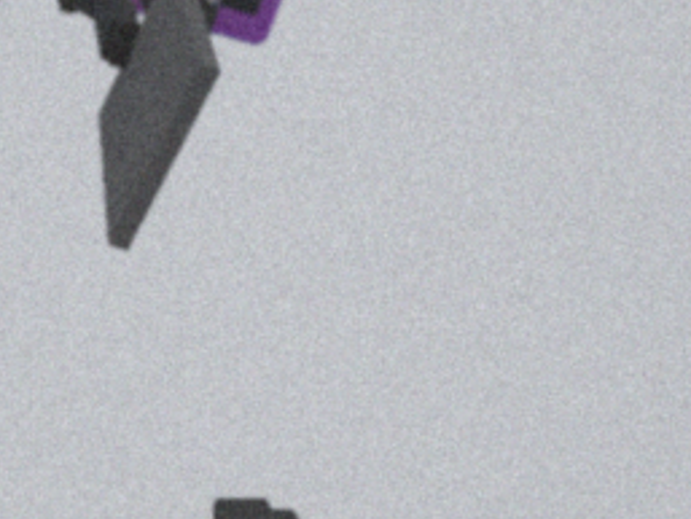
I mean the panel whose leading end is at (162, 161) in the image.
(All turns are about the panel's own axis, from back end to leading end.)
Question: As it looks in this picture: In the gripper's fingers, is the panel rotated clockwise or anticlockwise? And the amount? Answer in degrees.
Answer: Clockwise, 8°
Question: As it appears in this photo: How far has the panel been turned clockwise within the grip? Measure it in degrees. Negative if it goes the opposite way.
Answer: 8
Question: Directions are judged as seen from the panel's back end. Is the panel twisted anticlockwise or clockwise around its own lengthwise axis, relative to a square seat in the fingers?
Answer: Anticlockwise
